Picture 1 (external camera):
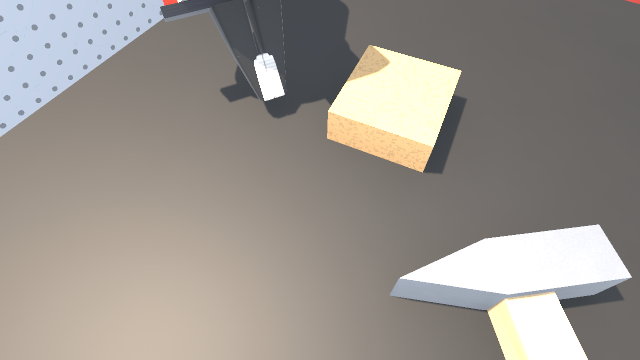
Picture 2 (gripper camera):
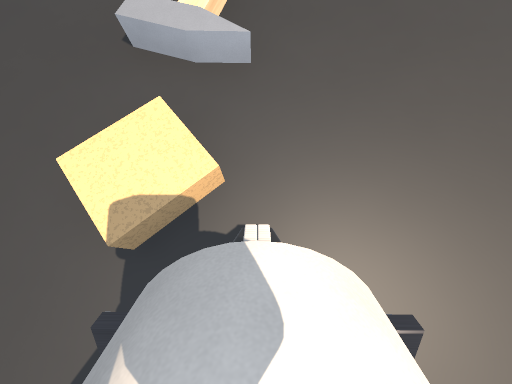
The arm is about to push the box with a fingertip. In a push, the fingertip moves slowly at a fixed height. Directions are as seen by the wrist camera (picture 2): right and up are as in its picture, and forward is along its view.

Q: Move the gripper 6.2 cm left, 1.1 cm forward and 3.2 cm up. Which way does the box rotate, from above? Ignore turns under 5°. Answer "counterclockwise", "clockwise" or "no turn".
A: no turn

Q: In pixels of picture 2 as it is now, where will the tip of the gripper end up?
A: (153, 176)

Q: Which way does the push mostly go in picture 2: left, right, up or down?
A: left

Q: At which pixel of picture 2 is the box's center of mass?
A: (146, 170)
